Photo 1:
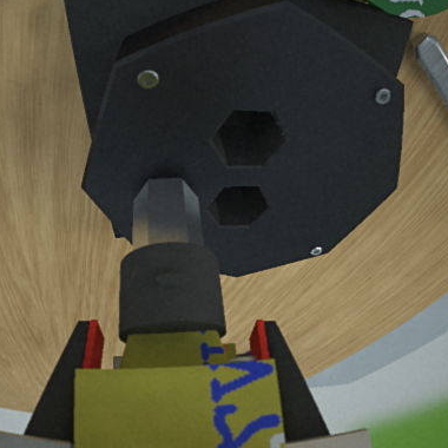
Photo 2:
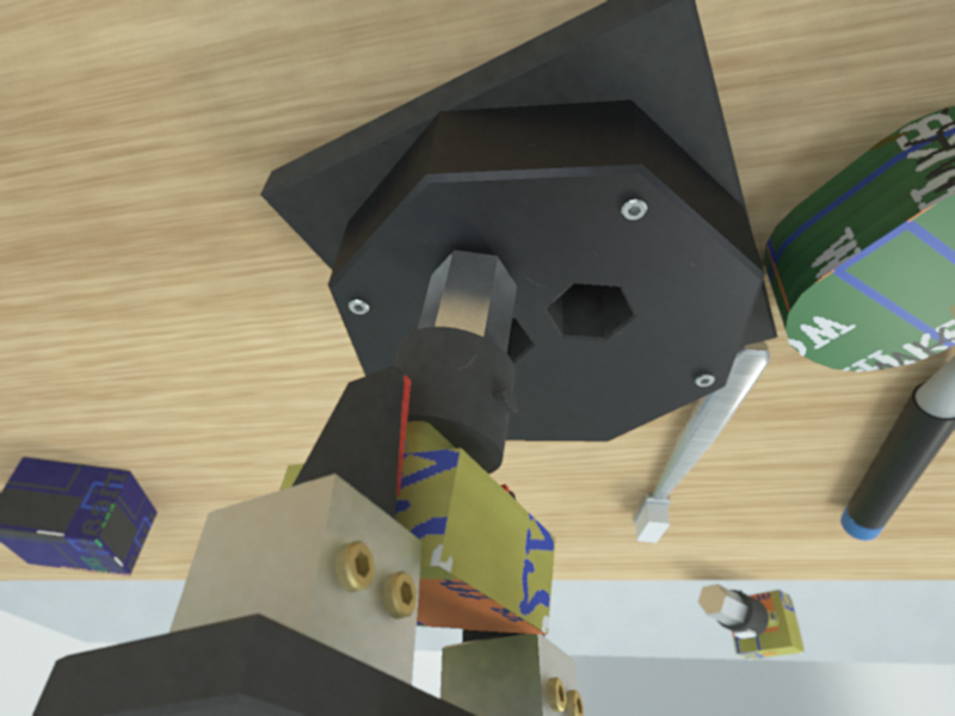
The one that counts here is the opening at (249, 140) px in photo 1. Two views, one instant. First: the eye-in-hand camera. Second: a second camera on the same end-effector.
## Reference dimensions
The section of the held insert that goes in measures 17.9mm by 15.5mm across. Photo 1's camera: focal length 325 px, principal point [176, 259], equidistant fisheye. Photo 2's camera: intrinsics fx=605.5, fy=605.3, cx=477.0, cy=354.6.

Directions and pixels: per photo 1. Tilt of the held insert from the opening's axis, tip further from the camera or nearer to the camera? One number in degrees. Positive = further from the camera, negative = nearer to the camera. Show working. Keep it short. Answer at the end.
If it were straight, the held insert would be seen about 43° from end-on
It's seen about 49° from end-on
Its tail end leans 49 - 43 = 6° further from the camera, so its tip points nearer to the camera
Final answer: -6
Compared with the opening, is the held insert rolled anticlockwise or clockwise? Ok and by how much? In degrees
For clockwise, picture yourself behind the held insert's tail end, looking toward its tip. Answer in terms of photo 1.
1 degree clockwise
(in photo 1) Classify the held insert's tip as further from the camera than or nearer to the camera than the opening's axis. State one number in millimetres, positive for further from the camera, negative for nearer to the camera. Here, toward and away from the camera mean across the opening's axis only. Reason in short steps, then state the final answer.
Photo 1: tip at [165, 196], opening at [249, 140]
Photo 2: tip at [474, 277], opening at [590, 313]
Let g be the gap along the axis, d the offset away from photo 1's camera, and s the offset to the right in photo 1
s ≈ -24.1 mm
In photo 1 it looks 7.0 mm out along the axis: 0.58 g + 0.79 d + 0.2 s = 7.0
In photo 2 it looks -23.2 mm across the axis (right is positive): -0.89 d + 0.45 s = -23.2
Solving: g = 1.5 mm, d = 13.9 mm
Final answer: +13.9
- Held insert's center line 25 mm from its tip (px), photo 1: [169, 277]
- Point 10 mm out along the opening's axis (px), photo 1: [257, 165]
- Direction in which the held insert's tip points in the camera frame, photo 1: [-0.06, -0.87, 0.50]
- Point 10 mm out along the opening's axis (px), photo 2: [591, 348]
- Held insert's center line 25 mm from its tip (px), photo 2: [454, 377]
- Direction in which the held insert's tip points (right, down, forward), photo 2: [0.15, -0.81, 0.56]
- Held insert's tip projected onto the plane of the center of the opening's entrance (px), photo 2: [475, 272]
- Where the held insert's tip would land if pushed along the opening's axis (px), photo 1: [165, 192]
